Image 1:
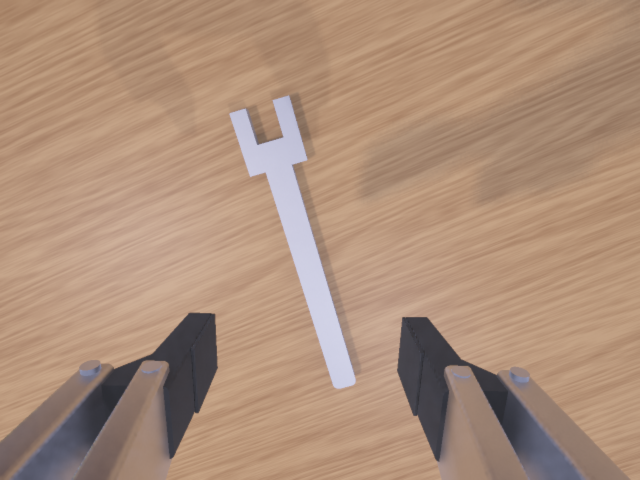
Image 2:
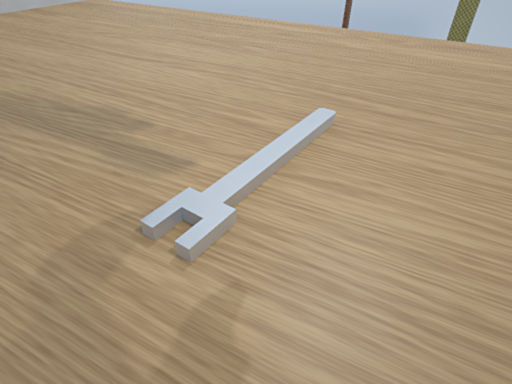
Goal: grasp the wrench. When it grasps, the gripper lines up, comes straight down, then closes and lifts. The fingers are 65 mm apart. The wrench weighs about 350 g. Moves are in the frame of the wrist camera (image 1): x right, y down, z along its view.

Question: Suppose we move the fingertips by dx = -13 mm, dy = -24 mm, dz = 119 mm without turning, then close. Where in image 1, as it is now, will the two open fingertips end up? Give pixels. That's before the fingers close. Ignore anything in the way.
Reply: (246, 258) and (342, 260)

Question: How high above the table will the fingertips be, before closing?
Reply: 15 mm

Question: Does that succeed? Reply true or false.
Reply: false
